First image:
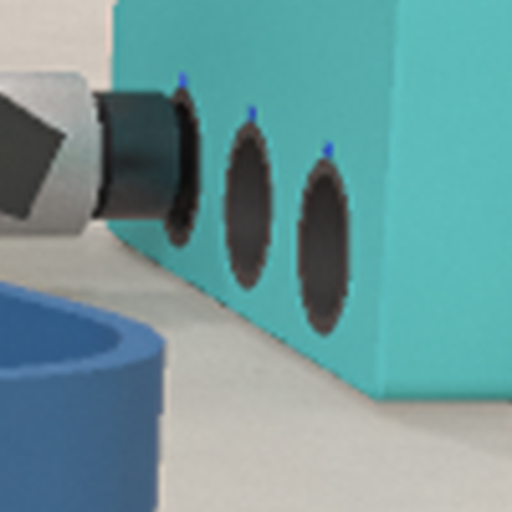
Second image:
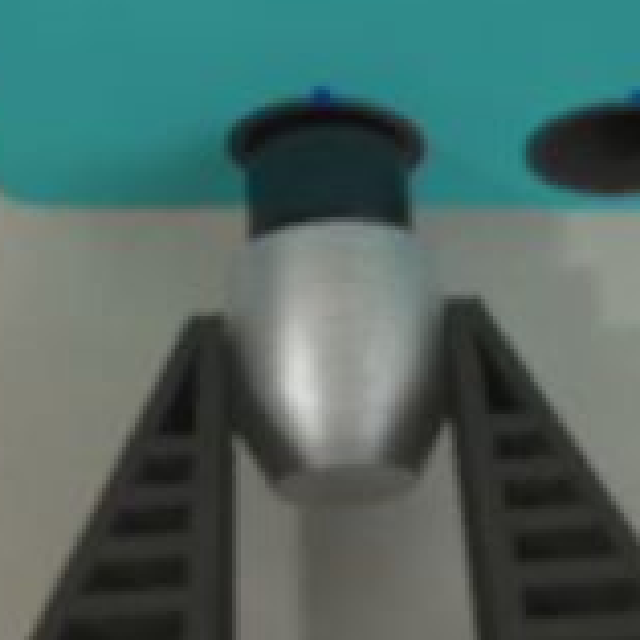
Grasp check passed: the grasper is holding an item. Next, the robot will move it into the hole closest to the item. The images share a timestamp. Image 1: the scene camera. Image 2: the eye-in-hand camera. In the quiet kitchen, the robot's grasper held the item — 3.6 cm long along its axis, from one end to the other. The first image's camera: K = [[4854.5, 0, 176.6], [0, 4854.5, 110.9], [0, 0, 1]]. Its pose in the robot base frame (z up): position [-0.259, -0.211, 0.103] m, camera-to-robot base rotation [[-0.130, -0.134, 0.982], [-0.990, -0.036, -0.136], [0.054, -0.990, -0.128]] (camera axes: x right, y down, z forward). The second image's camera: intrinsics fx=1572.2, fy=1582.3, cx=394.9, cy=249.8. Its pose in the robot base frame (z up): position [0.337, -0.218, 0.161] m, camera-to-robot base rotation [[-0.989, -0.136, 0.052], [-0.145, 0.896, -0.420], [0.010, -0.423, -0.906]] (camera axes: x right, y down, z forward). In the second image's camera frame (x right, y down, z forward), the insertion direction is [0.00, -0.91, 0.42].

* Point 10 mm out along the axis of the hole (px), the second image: [324, 234]
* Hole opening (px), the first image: [179, 167]
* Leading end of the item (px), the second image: [324, 145]
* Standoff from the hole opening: 0.1 cm
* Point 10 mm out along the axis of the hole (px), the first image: [104, 166]
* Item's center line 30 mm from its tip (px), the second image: [342, 422]
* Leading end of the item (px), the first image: [175, 155]
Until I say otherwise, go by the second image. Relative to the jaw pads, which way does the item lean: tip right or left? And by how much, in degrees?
0°
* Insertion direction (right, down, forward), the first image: [0.96, 0.02, 0.27]
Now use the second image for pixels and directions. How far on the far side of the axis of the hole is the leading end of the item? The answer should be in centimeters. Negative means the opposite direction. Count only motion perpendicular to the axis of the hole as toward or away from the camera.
-0.2
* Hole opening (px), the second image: [326, 148]
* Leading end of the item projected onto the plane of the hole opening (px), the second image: [324, 140]
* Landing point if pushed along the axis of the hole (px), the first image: [180, 155]
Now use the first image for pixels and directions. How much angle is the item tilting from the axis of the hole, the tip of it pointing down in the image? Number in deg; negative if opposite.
-1
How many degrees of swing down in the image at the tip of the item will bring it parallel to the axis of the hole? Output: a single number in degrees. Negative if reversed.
1
